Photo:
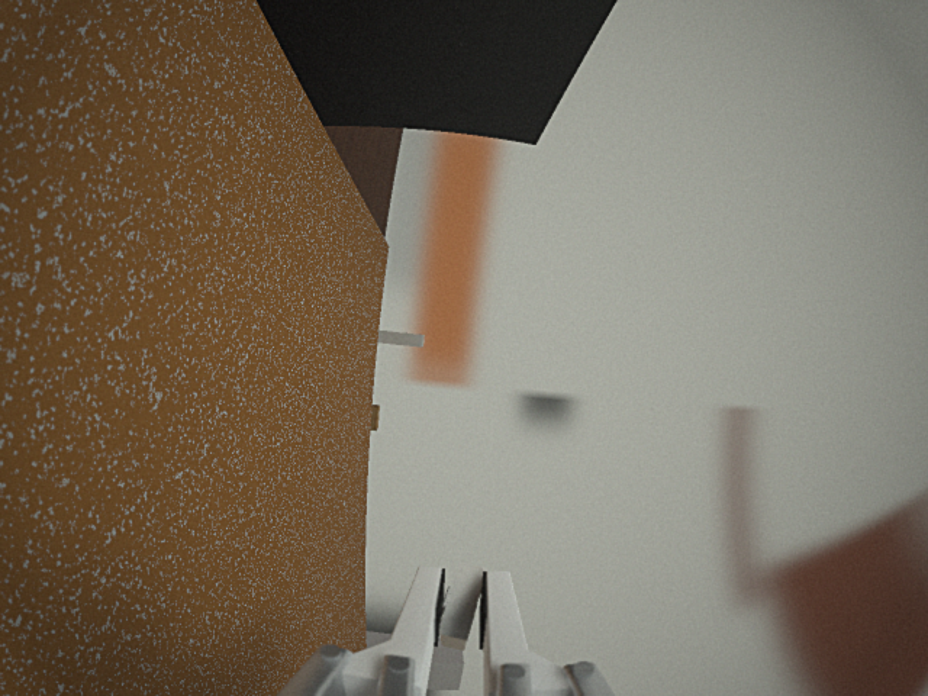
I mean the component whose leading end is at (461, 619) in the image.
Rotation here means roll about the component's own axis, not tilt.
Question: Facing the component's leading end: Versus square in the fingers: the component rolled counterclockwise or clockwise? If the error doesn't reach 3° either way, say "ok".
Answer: Counterclockwise

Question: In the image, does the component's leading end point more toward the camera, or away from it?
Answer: Away
